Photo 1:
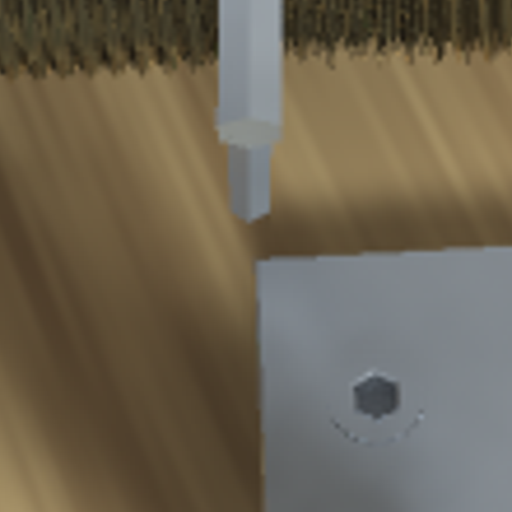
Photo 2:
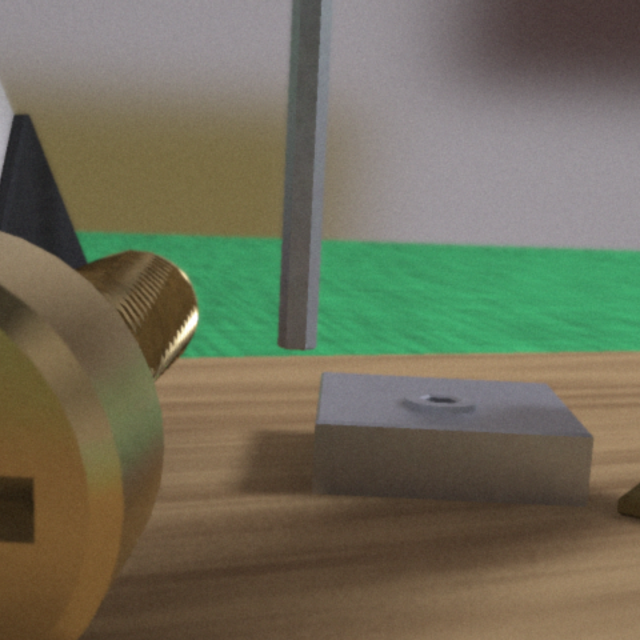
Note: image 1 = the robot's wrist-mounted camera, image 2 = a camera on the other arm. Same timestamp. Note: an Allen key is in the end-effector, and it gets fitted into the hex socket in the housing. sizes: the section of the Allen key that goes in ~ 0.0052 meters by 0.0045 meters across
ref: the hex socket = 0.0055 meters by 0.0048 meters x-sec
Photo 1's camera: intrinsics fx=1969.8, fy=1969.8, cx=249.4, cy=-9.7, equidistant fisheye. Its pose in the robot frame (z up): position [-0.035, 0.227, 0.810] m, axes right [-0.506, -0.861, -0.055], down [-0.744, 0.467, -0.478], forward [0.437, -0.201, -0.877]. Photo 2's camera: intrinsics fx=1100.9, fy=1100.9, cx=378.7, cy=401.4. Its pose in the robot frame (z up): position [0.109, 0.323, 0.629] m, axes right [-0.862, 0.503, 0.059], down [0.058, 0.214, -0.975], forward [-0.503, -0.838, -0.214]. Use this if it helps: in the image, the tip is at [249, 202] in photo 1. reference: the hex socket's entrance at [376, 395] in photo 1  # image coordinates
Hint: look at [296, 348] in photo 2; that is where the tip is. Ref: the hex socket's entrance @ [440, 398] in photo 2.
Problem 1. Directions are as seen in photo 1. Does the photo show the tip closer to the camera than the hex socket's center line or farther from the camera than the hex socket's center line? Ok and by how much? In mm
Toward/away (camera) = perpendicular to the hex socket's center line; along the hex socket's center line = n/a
Farther, 21.4 mm

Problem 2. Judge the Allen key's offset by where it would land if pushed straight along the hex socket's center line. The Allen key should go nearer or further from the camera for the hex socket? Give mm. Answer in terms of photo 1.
Nearer, 21.4 mm.

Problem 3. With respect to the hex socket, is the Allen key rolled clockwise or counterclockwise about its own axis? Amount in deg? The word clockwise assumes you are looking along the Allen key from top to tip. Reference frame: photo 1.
Clockwise, 1.8 degrees

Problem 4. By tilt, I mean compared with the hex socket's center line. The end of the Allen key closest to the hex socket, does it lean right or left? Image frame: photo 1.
It leans left.

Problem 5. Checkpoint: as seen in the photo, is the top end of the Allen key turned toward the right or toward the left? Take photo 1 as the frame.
right
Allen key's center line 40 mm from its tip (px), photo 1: [249, 40]
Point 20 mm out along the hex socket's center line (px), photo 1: [377, 340]
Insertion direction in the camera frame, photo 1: [0.05, 0.48, 0.88]
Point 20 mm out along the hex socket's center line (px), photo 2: [450, 262]
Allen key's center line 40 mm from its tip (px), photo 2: [310, 36]
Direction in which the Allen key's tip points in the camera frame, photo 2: [-0.06, 0.99, 0.16]
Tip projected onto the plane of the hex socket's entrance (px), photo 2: [294, 411]
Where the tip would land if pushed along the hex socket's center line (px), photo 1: [253, 230]

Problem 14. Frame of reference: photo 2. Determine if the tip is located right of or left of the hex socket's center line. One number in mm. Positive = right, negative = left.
-20.5

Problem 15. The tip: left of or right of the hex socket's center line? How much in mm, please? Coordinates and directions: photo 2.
Left, 20.5 mm

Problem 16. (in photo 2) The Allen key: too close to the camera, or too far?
Too close
